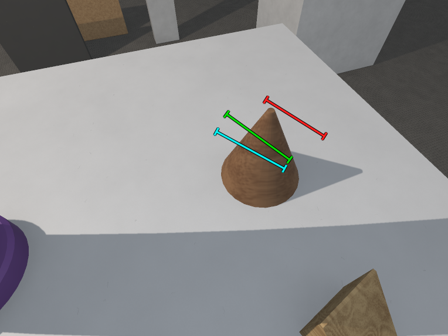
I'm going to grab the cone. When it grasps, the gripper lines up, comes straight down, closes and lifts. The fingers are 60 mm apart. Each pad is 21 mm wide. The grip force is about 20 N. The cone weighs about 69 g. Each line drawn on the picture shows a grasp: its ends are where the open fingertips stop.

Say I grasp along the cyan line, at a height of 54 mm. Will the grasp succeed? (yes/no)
no
